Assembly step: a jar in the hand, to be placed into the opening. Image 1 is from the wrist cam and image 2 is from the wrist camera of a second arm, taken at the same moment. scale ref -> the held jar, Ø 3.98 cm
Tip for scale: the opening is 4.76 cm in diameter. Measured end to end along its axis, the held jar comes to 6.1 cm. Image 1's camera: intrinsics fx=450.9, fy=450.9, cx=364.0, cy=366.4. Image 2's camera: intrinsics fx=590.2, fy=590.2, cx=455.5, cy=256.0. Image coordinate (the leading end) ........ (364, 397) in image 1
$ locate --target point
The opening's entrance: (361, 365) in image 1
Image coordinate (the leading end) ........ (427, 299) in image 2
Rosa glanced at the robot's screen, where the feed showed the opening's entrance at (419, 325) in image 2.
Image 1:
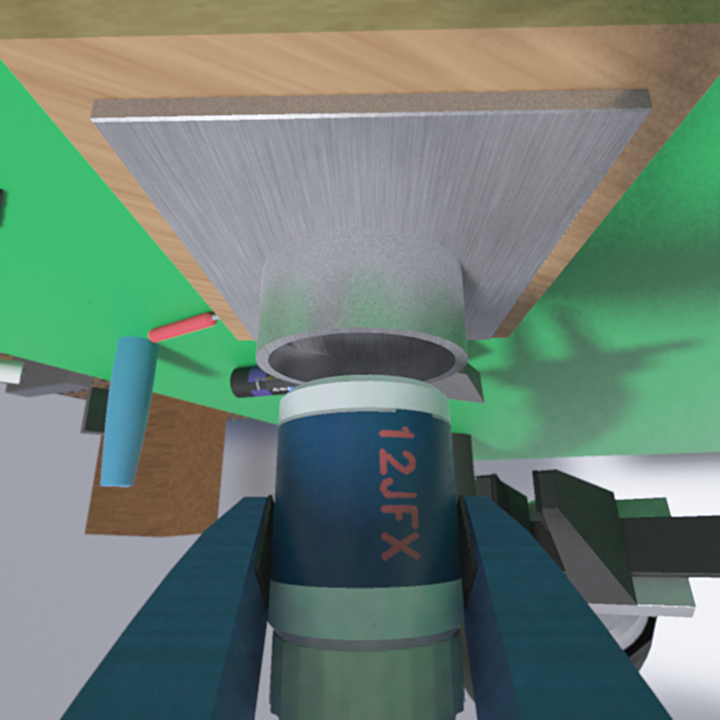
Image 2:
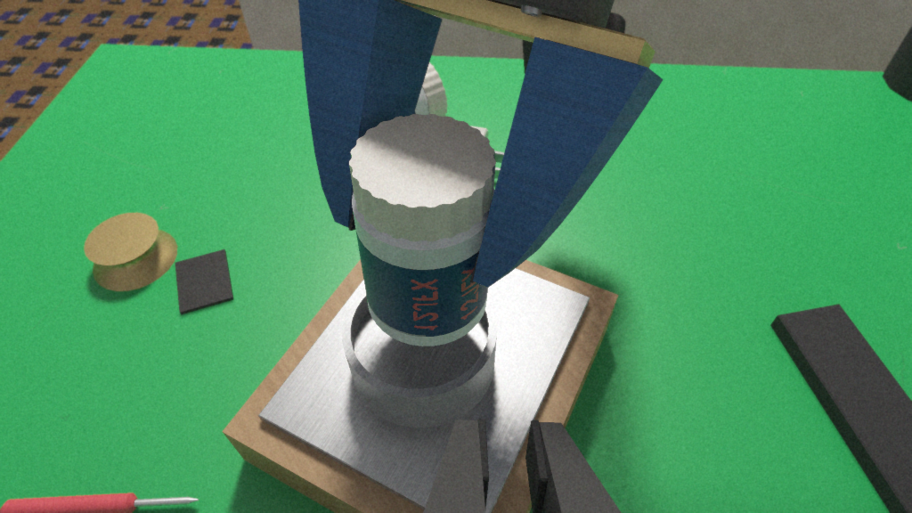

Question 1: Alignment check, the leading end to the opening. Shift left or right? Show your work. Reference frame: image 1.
Leading end at (364, 397), opening at (361, 365)
Gap along the axis ≈ 9.7 mm
Pushed straight in, it lands at (364, 359)
Its miss has a component of 2.4 px right
Scale that way ≈ 3.97 px/mm
Offset = 2.4 / 3.97 = 0.6 mm
So: left
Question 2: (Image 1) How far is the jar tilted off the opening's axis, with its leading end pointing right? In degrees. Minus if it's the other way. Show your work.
Leading end at (364, 397)
50 mm back along its center line: (366, 634)
If it were straight, that would be at (364, 632)
The difference has a component of 2.1 px right
At about 4.85 px/mm, that's 2.1 / 4.85 = 0.4 mm
Its tail end leans asin(0.4 / 50) = 0° that way
So: 0
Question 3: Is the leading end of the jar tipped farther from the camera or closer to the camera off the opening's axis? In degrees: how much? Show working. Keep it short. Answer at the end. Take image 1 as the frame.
If it were straight, the jar would be seen about 77° from end-on
It's seen about 75° from end-on
Its tail end leans 77 - 75 = 2° closer to the camera, so its leading end points farther from the camera
So: farther, 2 degrees
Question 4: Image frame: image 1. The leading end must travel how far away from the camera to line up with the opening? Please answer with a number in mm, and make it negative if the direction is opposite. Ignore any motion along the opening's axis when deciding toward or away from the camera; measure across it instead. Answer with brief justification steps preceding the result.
Image 1: leading end at (364, 397), opening at (361, 365)
Image 2: leading end at (427, 299), opening at (419, 325)
Let g be the gap along the axis, d the offset away from image 1's camera, and s the offset to the right in image 1
s ≈ 0.6 mm
In image 1 it looks 7.7 mm out along the axis: 0.96 g + 0.29 d = 7.7
In image 2 it looks 8.5 mm out along the axis: 0.55 g - 0.67 d - 0.5 s = 8.5
Solving: g = 9.6 mm, d = -5.2 mm
So: 5.2
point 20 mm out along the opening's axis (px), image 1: (361, 443)
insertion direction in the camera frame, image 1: [0.00, -0.96, 0.29]
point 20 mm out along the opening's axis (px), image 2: (415, 291)
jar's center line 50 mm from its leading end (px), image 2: (423, 187)
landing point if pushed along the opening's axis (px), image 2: (429, 315)
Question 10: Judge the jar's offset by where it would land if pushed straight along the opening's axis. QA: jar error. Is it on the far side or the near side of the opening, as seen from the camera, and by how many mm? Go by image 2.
Far side, 3.9 mm
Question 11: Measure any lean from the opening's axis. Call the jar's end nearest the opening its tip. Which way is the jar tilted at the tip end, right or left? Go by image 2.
Left
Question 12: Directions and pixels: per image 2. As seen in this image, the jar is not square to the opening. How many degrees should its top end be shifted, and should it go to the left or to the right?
2 degrees, to the left
